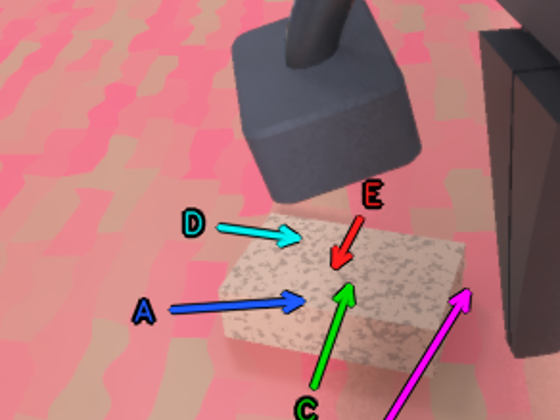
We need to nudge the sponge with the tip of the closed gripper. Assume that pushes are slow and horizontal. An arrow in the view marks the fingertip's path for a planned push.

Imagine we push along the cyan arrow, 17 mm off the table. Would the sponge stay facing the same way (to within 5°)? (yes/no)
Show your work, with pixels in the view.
The push goes from (220, 227) to (296, 238).
In the view, it goes mostly right.
The center of mass is at (346, 289). Projected to the push's height, it's at (346, 284).
The push's line passes above the center of mass.
Pushing right, above the center of mass, turns it clockwise.
Answer: no
